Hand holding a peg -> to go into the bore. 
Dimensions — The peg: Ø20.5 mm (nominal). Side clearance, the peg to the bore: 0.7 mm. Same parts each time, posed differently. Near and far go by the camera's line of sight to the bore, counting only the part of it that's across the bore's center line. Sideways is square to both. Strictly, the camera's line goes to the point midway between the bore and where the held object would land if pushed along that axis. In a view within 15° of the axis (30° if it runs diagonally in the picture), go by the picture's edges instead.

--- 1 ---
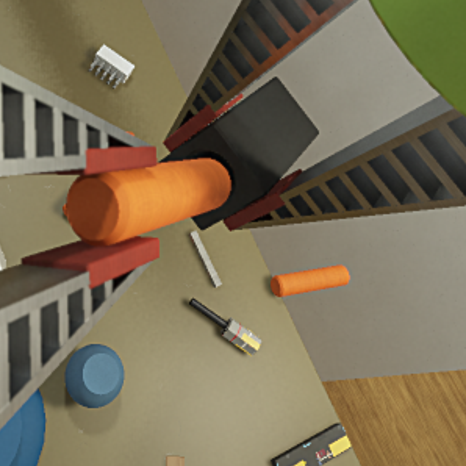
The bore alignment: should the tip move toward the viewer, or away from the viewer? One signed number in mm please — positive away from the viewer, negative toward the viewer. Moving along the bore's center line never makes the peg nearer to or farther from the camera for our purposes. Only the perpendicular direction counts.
+6

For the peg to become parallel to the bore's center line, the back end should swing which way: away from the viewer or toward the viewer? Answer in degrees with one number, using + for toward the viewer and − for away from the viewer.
-18

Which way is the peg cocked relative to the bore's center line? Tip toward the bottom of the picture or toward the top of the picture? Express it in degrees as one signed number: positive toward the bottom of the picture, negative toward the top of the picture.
+11

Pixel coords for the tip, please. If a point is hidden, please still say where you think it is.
(207, 183)

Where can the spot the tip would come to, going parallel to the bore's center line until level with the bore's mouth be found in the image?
(220, 172)

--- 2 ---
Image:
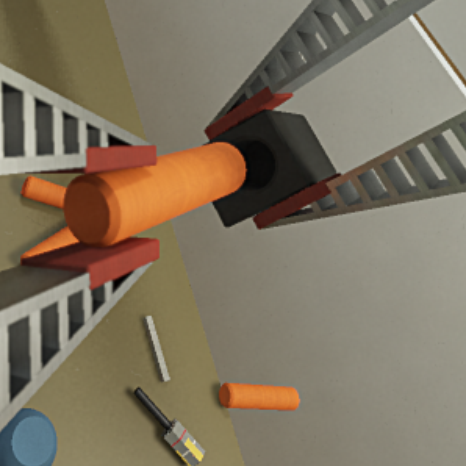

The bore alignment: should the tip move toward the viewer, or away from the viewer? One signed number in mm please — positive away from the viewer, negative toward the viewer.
-4

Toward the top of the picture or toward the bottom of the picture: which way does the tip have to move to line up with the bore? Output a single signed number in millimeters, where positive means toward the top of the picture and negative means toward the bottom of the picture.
-1

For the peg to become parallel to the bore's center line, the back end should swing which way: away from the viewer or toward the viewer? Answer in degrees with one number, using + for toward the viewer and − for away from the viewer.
+7

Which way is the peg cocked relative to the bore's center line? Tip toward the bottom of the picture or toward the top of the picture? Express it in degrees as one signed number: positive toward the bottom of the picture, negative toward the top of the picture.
-4

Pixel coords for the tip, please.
(223, 167)

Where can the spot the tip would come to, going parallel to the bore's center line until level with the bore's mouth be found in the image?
(239, 165)

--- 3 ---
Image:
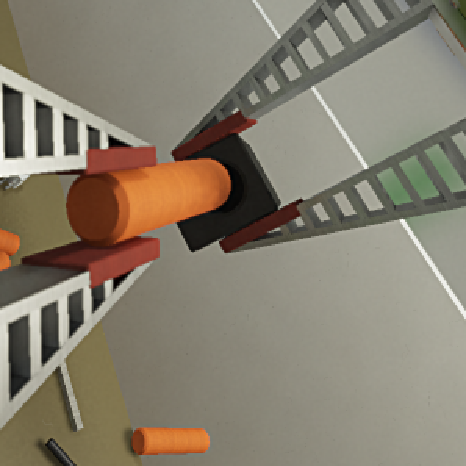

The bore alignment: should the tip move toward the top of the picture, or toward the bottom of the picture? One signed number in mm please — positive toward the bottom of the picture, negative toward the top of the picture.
+2

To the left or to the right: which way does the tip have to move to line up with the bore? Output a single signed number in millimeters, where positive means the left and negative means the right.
-2

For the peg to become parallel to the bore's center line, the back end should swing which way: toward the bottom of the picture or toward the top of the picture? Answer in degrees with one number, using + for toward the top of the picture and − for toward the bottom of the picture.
+5

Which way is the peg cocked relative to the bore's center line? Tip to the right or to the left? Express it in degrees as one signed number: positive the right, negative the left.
+13

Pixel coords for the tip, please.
(207, 183)

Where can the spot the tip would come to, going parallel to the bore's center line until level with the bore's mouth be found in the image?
(212, 183)

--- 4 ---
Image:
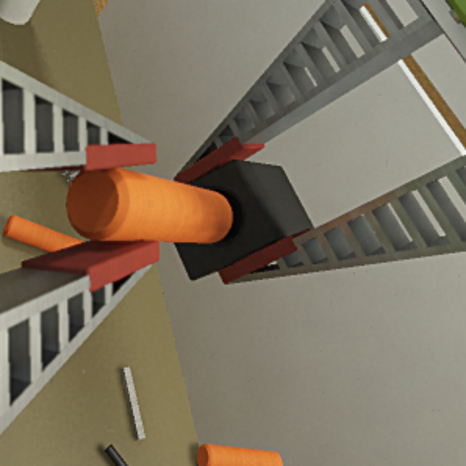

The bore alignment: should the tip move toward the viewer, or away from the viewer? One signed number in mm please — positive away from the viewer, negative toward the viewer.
0

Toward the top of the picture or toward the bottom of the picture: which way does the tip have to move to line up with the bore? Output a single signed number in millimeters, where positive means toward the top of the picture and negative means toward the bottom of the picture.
0

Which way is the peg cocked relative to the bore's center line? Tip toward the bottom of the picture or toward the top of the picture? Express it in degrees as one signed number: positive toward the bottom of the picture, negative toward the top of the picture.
+5

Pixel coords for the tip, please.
(209, 216)

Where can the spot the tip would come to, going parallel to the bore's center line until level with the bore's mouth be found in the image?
(215, 216)

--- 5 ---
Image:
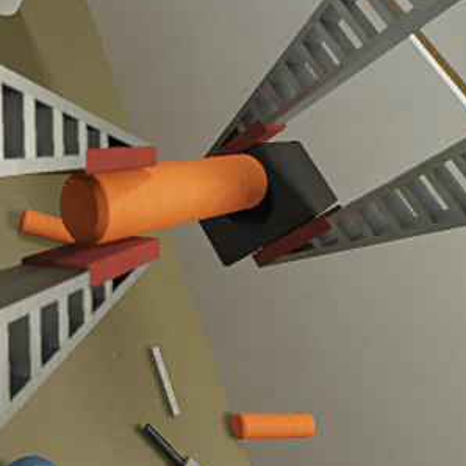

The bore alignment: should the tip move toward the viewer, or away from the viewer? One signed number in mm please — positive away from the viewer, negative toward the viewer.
+7

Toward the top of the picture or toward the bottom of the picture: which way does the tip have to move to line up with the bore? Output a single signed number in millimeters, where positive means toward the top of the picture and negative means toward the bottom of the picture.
-8

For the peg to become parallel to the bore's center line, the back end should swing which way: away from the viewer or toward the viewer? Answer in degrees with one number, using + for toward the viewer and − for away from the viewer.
+15

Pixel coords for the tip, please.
(245, 180)

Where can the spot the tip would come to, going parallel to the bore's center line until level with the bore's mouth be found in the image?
(255, 178)

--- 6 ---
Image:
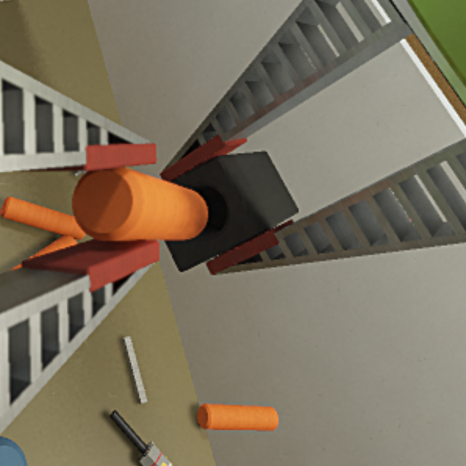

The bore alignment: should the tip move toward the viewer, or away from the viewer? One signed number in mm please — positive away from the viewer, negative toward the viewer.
-3

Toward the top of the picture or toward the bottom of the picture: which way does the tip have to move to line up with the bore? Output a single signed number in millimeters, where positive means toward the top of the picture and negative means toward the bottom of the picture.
-1

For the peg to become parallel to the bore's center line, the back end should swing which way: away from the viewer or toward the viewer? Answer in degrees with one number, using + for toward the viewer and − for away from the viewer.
-12

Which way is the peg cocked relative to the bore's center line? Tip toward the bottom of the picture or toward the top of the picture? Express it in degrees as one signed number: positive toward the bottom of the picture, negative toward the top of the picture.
+7

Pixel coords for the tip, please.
(184, 214)

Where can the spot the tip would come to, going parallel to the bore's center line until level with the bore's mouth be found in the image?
(194, 210)

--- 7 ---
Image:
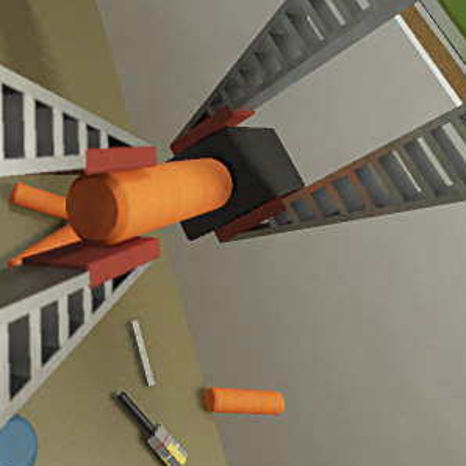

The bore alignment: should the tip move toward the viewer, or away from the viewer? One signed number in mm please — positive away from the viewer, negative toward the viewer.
+6

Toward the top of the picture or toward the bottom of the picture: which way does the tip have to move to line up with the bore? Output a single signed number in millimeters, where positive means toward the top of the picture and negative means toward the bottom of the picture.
+1

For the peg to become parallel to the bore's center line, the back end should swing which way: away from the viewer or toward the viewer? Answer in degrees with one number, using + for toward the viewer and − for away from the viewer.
0

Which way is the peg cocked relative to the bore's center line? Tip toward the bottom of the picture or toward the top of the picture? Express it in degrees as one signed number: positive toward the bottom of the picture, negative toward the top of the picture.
0

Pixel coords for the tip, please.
(209, 183)

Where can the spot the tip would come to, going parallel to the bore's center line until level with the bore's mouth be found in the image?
(223, 180)

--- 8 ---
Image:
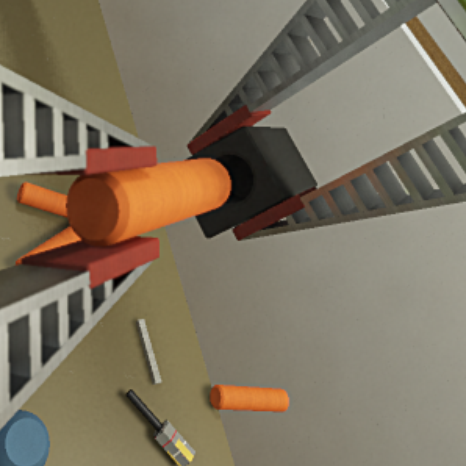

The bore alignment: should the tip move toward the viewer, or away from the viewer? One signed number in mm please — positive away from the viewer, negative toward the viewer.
0

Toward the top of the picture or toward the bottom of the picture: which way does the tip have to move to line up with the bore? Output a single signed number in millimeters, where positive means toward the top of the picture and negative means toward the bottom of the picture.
0

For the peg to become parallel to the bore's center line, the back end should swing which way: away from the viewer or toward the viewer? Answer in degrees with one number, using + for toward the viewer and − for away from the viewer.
0

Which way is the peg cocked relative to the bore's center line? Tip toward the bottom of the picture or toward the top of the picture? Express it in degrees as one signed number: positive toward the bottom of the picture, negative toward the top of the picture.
0

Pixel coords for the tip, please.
(207, 183)

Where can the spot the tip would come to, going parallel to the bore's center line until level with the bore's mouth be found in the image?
(228, 179)
